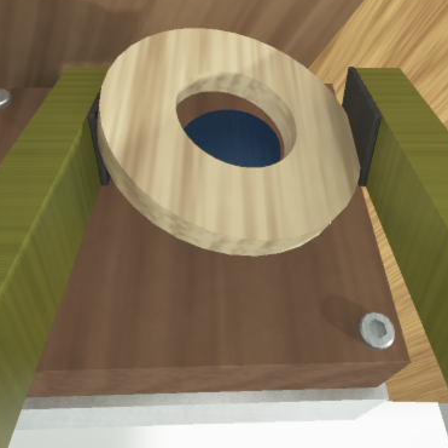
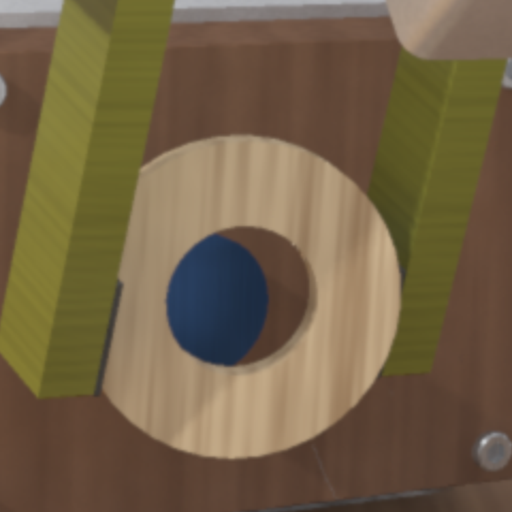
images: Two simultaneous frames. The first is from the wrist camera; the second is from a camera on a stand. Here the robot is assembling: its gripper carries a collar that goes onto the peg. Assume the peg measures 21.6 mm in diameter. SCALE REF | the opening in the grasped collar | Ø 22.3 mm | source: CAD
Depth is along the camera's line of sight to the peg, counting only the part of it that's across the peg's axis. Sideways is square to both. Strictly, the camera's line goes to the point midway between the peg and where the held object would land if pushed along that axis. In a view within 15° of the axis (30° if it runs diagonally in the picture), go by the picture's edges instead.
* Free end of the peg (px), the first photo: x=228, y=148
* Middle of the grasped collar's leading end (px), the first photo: x=228, y=135
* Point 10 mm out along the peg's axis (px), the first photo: x=229, y=115
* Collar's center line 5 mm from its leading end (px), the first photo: x=236, y=117
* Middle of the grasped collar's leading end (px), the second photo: x=234, y=292
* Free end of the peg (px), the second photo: x=203, y=307
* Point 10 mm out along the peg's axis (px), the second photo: x=235, y=320
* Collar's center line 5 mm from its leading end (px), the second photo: x=241, y=300
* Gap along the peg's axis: 9 mm
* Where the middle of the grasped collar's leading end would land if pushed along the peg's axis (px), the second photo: x=206, y=281
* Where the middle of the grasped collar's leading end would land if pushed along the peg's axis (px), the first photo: x=227, y=163

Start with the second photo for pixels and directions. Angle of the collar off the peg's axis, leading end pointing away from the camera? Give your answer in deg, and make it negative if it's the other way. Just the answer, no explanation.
+15

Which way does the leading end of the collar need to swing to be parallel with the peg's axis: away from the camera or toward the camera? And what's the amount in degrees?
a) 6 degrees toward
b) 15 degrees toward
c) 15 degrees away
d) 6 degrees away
b
